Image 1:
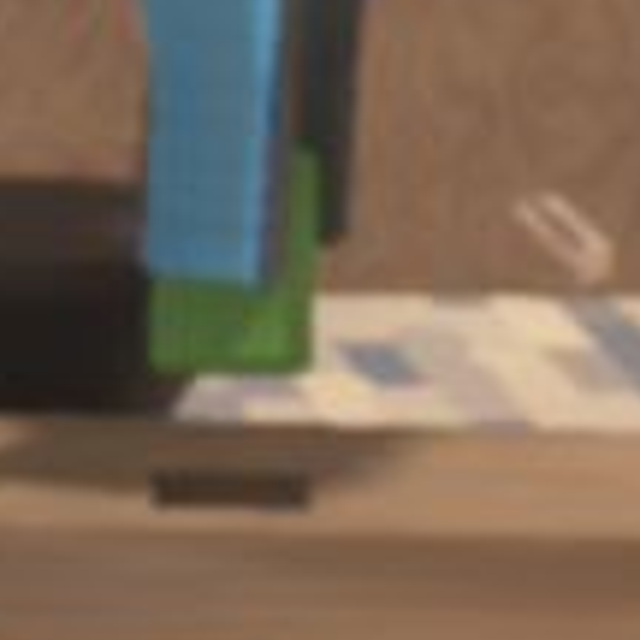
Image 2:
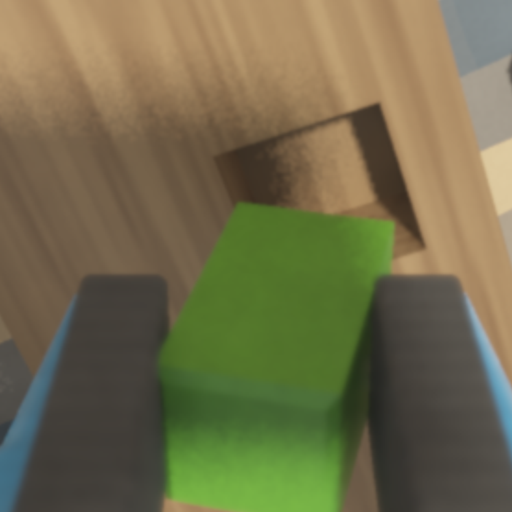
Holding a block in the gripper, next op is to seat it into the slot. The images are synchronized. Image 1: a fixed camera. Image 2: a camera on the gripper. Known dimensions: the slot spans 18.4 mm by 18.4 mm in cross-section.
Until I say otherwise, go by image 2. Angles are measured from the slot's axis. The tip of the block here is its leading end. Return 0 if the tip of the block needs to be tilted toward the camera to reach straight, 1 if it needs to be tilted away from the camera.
1
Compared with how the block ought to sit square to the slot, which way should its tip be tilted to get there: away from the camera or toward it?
Away from the camera
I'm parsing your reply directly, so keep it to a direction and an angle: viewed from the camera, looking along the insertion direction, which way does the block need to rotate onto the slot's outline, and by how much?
counterclockwise 19°
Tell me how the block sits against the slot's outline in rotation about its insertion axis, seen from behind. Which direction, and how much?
Clockwise, 19 degrees
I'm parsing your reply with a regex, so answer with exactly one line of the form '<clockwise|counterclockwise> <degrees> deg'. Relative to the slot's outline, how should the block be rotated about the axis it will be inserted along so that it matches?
counterclockwise 19 deg
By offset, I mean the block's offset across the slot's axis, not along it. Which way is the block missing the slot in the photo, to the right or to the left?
It's missing it to the left.
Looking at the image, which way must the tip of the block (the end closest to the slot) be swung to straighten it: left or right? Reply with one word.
left
